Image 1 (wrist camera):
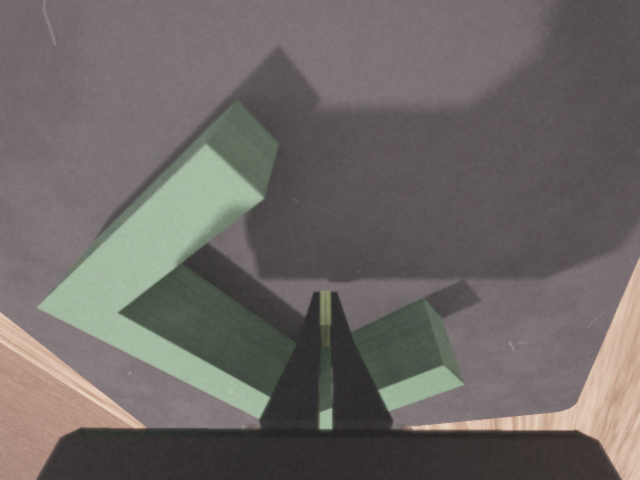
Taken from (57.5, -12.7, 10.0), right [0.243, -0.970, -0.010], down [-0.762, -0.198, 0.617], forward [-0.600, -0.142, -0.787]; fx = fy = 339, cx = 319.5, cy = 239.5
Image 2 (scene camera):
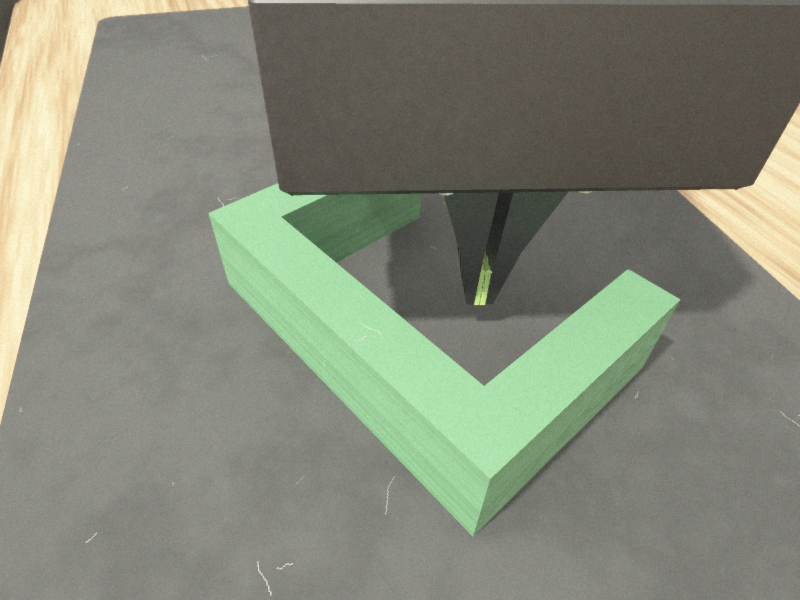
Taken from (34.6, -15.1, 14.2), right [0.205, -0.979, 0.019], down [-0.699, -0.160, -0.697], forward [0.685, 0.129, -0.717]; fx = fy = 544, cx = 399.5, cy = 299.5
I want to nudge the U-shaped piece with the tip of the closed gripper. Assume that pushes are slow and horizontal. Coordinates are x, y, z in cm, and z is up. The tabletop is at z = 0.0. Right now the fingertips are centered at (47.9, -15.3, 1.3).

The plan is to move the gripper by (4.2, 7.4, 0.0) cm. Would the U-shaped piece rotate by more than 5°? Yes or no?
Yes

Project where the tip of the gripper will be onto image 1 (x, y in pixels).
(106, 159)

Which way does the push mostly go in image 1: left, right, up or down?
left

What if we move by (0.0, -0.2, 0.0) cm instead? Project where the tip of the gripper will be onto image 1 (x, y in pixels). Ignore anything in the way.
(331, 303)

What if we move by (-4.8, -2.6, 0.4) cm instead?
(352, 383)

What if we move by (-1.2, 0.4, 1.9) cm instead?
(307, 361)

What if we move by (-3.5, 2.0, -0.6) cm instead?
(264, 335)

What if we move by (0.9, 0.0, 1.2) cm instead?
(332, 312)
